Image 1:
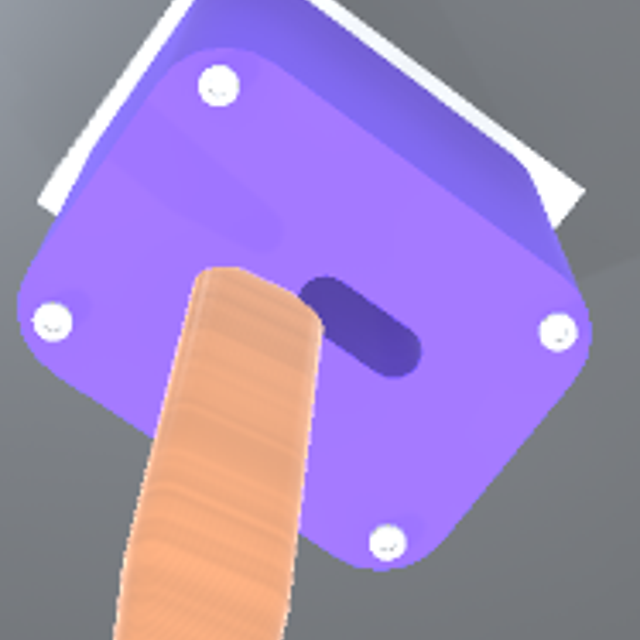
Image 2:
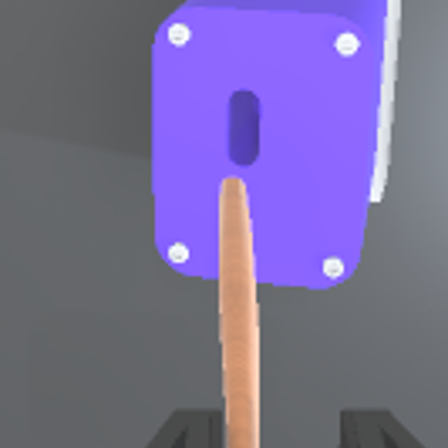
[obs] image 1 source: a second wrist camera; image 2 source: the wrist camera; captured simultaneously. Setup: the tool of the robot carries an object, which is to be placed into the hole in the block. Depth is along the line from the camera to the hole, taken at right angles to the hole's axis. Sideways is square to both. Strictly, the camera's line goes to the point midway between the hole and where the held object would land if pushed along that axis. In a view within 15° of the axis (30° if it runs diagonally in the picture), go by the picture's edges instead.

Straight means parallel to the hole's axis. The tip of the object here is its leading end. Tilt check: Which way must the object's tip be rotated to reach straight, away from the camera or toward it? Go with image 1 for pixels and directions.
The tip must be rotated 10.4° away from the camera.
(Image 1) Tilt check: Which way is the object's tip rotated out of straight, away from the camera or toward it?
The tip is rotated 10.4° toward the camera.
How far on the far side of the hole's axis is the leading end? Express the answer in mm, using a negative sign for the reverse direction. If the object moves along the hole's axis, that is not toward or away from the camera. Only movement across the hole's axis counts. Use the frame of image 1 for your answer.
-7.0
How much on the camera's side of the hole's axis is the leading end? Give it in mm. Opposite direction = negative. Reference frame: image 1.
7.0
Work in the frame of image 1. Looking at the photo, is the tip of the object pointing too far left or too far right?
It's pointing too far right.
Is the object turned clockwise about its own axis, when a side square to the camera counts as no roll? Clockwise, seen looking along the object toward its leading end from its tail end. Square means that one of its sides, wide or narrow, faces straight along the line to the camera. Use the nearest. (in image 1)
Yes
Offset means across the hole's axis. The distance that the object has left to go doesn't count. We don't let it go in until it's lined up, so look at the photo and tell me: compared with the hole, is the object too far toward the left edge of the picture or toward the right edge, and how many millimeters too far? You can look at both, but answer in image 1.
Toward the left edge, 11.2 mm
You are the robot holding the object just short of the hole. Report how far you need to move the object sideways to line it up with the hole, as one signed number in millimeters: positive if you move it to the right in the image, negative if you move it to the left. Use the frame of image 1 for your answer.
+11.2 mm
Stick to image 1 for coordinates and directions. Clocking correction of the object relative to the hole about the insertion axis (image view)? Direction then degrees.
CW 8.9 deg
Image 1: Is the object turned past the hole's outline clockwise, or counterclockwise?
counterclockwise
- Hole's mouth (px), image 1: (360, 328)
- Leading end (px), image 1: (261, 291)
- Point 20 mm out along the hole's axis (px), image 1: (362, 387)
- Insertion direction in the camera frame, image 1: [-0.06, -0.41, 0.91]
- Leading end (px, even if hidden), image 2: (235, 206)
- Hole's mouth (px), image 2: (243, 128)
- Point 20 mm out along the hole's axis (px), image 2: (226, 159)
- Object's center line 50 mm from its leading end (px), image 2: (238, 304)
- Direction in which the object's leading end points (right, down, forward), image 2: [0.00, -0.33, 0.94]
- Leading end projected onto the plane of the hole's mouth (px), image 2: (244, 189)
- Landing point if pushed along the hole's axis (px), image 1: (264, 265)
